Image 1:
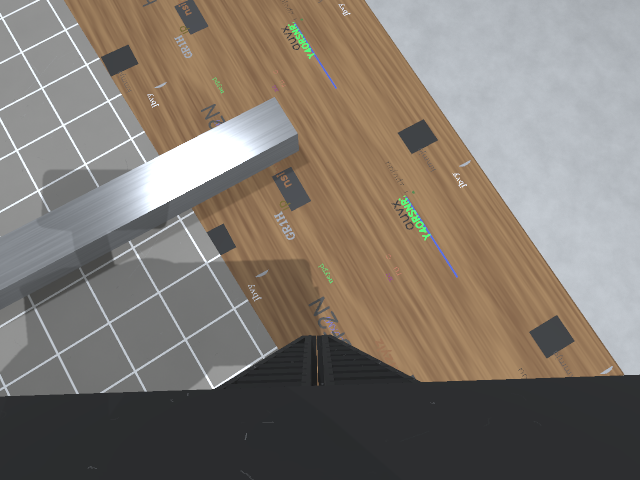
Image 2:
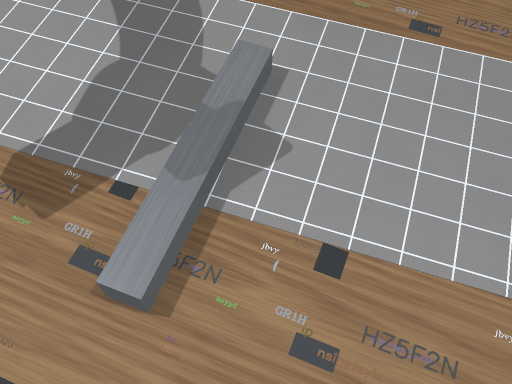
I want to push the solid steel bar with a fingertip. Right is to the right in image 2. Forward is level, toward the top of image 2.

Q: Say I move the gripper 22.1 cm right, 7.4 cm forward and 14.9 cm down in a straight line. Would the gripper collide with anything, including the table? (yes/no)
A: yes
